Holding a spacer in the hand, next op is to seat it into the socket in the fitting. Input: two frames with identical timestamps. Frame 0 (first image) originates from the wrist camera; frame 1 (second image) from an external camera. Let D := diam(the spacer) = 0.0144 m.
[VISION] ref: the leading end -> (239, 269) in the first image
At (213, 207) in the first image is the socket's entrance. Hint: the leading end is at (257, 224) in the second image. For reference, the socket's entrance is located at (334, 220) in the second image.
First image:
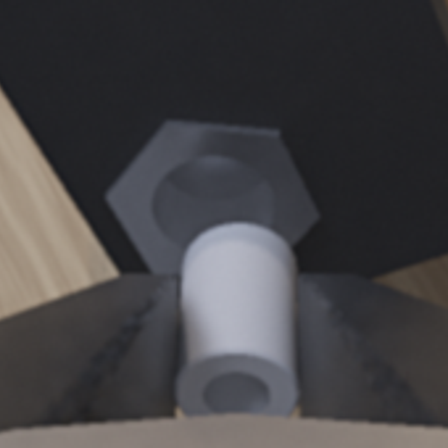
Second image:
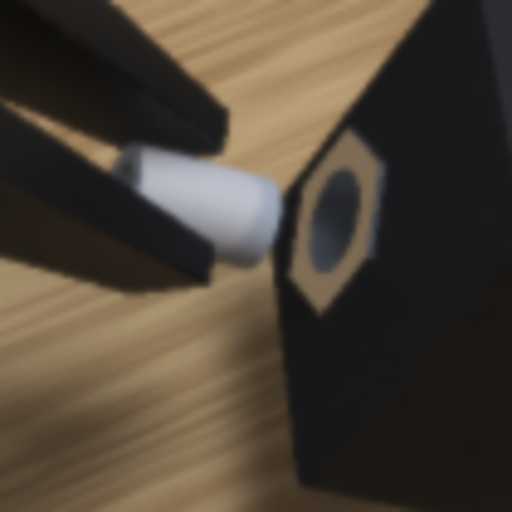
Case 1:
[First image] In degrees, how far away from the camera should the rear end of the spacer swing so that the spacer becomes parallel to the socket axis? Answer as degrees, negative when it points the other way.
+1
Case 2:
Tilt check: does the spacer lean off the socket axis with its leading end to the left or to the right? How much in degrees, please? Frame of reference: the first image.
right, 1°
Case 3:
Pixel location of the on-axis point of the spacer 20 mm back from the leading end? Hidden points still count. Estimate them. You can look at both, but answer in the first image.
(237, 376)
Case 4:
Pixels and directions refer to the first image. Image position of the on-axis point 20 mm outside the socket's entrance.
(210, 305)
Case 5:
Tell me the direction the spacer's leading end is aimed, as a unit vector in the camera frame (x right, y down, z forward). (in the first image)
[0.02, -0.61, 0.79]
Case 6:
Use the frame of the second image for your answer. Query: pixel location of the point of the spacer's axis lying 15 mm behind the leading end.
(170, 201)
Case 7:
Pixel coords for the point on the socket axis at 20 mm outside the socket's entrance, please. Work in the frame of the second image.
(219, 192)
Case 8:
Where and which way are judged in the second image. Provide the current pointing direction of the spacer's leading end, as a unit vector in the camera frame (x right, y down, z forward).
[0.84, 0.30, 0.46]
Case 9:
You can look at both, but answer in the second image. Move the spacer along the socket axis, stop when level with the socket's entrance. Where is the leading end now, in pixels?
(332, 242)
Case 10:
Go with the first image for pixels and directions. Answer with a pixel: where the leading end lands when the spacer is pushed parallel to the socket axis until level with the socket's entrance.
(240, 207)
